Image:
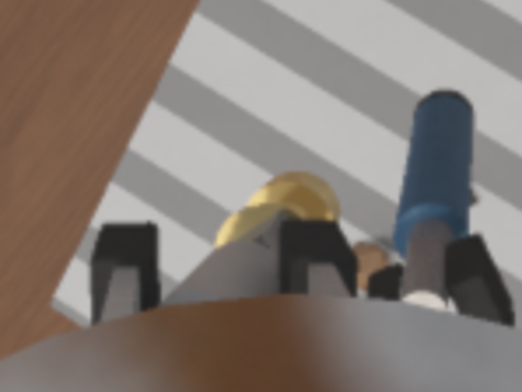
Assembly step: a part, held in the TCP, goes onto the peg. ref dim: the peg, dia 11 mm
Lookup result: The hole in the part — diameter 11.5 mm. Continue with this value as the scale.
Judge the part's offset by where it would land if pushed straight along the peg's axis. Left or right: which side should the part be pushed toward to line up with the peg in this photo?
right

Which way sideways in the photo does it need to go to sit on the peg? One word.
right

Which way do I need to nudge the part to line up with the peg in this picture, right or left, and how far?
Right, 30.2 mm

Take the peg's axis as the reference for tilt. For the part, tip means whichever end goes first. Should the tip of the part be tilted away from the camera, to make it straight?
No

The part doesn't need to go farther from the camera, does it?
Yes, it does.

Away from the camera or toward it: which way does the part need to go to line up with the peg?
away

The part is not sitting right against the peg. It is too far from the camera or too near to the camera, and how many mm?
Too near to the camera, by 20.3 mm.
